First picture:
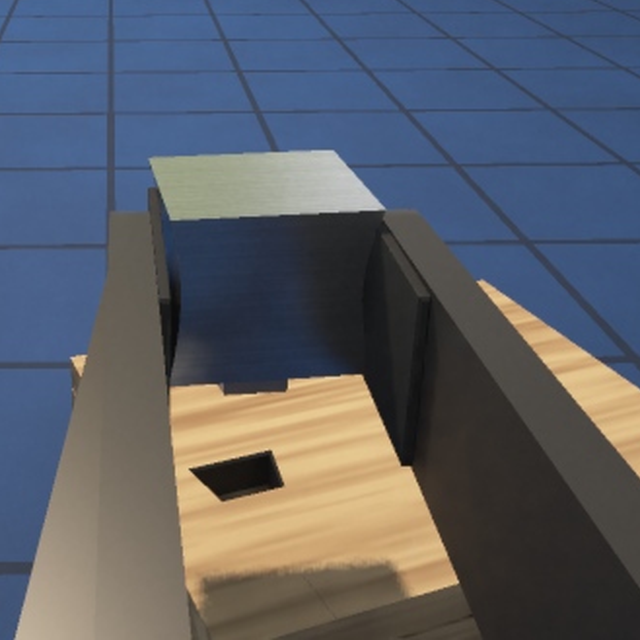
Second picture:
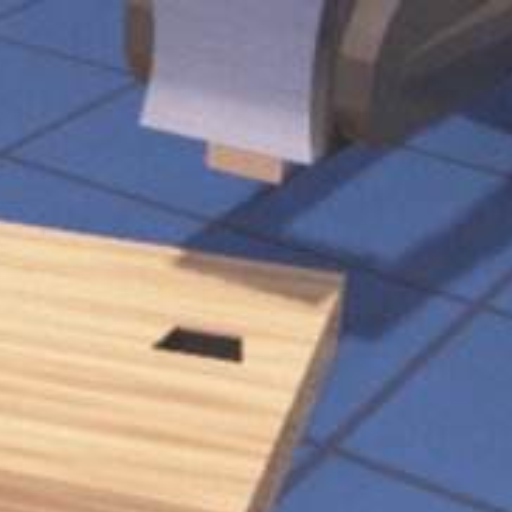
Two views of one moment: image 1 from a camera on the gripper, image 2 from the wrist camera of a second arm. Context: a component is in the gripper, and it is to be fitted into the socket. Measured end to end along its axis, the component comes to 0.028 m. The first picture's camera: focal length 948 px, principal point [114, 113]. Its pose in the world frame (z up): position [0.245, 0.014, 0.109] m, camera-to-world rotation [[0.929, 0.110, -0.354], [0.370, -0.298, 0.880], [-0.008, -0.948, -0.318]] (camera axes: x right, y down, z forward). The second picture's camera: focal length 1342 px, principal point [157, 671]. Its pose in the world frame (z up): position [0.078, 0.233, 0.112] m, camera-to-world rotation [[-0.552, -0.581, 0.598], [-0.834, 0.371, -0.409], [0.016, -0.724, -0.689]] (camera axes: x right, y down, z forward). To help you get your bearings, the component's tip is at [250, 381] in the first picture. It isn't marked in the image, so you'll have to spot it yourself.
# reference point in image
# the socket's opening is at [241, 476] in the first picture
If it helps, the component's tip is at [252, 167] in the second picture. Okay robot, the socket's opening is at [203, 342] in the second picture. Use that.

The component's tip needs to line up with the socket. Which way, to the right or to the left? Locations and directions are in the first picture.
Left
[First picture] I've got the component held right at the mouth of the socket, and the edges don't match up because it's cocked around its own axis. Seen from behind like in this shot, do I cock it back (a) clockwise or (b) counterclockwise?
b
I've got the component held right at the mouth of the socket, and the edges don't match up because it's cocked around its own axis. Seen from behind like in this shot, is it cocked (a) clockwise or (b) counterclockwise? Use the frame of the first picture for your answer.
a
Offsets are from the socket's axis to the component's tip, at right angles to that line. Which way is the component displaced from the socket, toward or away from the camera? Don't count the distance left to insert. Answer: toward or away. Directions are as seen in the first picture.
toward
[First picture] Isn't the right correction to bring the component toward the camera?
No
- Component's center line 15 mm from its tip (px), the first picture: [254, 279]
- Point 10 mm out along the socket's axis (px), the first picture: [244, 419]
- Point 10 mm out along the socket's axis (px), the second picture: [205, 279]
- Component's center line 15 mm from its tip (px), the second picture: [260, 54]
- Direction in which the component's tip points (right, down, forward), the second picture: [-0.02, 0.72, 0.69]
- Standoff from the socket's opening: 23 mm
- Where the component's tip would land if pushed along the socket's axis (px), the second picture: [242, 318]
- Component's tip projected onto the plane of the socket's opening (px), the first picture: [244, 522]
